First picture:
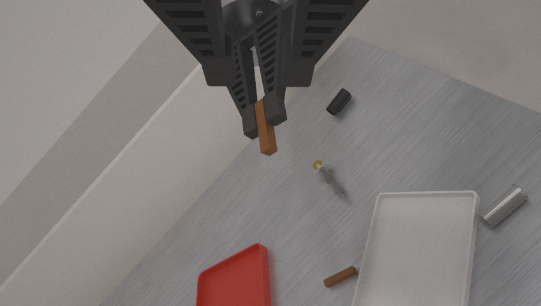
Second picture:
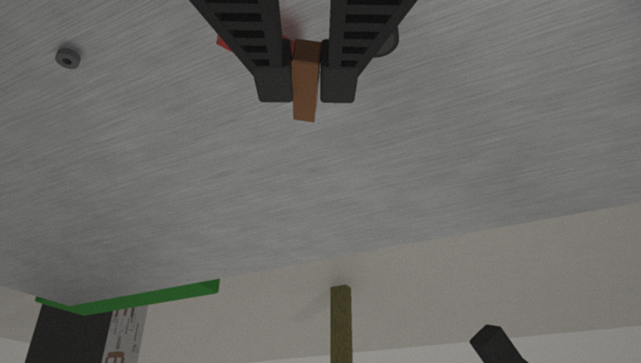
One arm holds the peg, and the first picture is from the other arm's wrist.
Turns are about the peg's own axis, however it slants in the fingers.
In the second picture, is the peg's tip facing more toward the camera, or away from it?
away
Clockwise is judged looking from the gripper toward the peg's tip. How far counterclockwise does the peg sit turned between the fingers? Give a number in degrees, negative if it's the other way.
-8
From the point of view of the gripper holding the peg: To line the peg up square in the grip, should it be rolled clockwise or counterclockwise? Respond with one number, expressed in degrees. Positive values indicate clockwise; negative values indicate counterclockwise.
-8
